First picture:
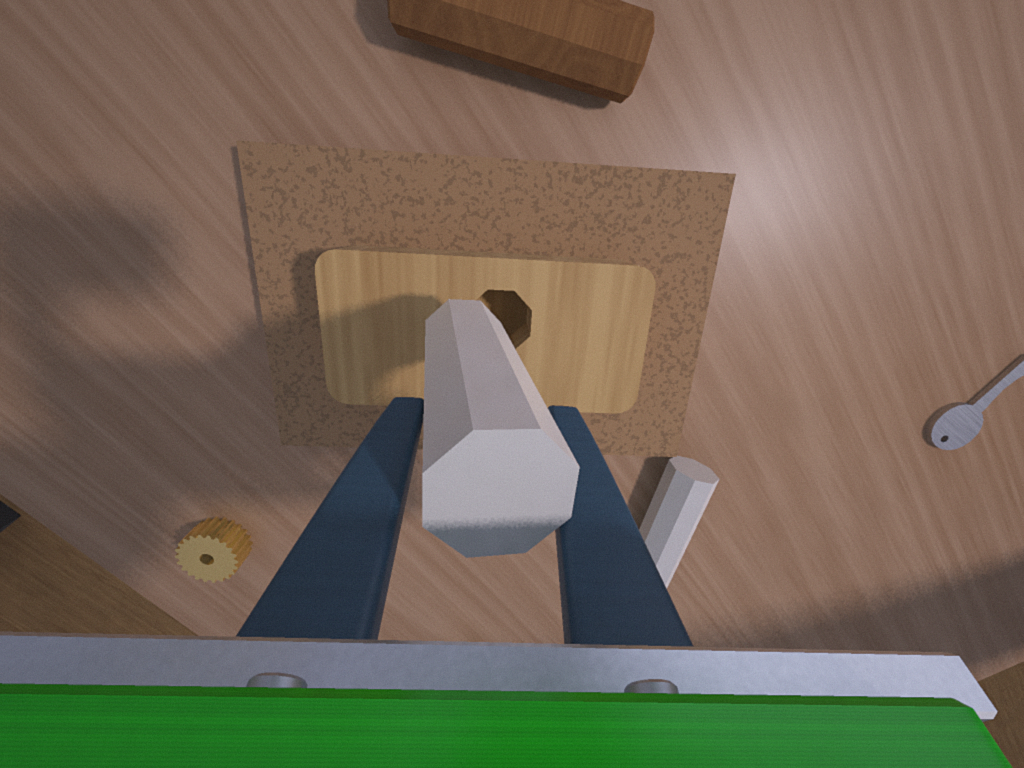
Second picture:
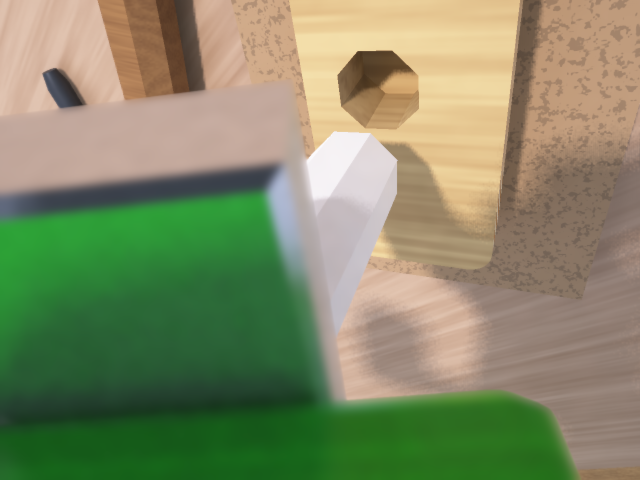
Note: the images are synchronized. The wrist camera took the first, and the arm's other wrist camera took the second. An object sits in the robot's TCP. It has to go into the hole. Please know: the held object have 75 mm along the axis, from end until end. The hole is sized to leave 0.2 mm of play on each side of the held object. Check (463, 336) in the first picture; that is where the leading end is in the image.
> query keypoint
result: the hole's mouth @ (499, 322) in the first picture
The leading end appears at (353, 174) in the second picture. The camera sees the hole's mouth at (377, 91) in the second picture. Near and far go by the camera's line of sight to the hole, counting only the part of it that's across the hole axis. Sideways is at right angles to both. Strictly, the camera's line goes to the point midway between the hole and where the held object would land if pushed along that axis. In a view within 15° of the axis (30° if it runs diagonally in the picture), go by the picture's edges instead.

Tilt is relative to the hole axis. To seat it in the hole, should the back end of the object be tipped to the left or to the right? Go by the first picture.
left

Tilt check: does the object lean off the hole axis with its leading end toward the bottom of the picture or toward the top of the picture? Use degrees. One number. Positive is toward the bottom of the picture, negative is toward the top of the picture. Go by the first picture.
-4

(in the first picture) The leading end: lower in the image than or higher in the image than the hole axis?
higher

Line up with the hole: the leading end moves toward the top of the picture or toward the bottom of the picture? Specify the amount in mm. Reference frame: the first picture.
down, 1 mm
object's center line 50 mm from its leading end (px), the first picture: (482, 415)
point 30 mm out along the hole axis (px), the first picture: (500, 345)
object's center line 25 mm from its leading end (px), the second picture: (323, 223)
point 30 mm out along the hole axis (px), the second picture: (343, 148)
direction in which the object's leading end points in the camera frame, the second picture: [0.32, -0.53, 0.79]
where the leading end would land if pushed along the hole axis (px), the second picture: (378, 128)
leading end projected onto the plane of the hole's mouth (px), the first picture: (468, 319)

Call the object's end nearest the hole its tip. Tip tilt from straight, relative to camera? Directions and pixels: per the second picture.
9° away from the camera.

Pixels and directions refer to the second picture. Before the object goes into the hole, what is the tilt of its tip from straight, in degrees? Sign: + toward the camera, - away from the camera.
-9°
